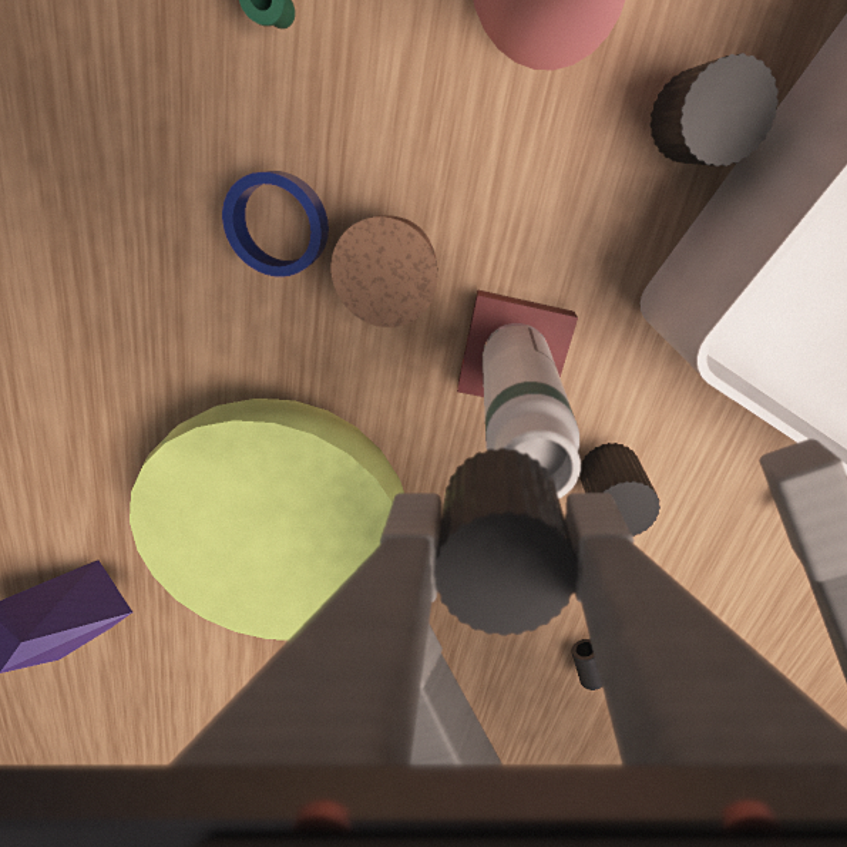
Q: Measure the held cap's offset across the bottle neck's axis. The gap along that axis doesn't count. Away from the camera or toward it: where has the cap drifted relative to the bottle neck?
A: Away from it

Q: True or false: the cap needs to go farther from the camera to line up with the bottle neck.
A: False

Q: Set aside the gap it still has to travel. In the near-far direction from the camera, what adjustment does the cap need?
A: Move it nearer the camera.

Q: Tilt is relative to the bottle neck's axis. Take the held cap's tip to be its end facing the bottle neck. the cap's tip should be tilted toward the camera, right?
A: yes

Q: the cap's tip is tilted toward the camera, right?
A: no

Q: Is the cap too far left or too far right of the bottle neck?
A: left

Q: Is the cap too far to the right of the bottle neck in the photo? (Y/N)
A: N

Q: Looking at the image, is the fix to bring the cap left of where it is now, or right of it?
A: The fix is to bring it right.
